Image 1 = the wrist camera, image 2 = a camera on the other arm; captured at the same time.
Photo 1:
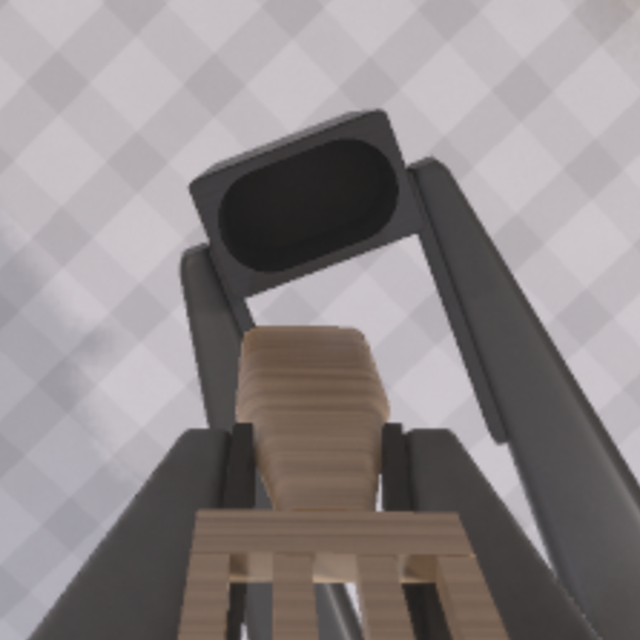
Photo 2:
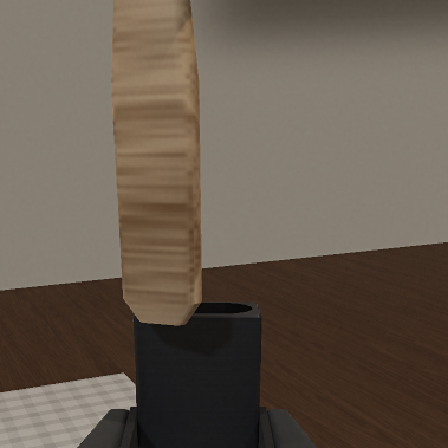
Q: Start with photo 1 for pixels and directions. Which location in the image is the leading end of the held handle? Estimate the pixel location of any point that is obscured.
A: (304, 342)

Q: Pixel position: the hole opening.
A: (308, 206)

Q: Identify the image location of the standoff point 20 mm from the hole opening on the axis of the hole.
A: (312, 216)

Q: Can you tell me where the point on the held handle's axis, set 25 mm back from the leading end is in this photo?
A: (309, 385)

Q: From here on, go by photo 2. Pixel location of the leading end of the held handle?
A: (162, 321)

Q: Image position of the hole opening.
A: (197, 308)

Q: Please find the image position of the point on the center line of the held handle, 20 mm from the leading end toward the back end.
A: (158, 202)

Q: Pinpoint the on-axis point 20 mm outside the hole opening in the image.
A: (197, 200)

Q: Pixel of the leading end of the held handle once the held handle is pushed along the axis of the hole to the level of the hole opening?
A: (162, 323)

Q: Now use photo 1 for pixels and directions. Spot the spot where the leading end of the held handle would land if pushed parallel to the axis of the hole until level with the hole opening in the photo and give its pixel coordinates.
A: (304, 341)

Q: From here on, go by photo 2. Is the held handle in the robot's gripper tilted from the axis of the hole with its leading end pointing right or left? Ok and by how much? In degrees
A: 0.8 deg right

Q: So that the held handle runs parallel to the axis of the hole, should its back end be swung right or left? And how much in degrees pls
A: 0.8 deg right

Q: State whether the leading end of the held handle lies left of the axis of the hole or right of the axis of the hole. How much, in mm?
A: 6.5 mm left

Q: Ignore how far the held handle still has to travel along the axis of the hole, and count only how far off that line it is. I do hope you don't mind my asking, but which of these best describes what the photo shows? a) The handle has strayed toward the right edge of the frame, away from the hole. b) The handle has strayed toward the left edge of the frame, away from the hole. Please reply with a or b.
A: b

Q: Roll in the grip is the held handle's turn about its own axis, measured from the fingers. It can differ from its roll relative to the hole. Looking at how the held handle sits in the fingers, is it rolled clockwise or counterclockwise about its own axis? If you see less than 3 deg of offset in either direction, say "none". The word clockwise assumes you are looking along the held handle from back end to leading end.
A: none

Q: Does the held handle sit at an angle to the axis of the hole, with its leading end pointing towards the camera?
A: no

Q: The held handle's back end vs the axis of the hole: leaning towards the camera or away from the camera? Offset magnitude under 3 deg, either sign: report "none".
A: none

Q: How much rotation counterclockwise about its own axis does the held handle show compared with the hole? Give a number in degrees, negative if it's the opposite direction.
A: -22.0

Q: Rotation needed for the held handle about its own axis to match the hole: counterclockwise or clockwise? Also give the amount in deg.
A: 22.0 deg counterclockwise

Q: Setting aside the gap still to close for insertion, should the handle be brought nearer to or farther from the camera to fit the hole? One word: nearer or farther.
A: farther

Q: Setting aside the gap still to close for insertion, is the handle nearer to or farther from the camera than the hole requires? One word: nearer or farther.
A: nearer

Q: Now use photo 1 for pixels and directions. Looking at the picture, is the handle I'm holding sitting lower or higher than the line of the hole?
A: lower

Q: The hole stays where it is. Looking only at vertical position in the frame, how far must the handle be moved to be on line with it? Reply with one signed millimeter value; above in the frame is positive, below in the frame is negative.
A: +15.6 mm
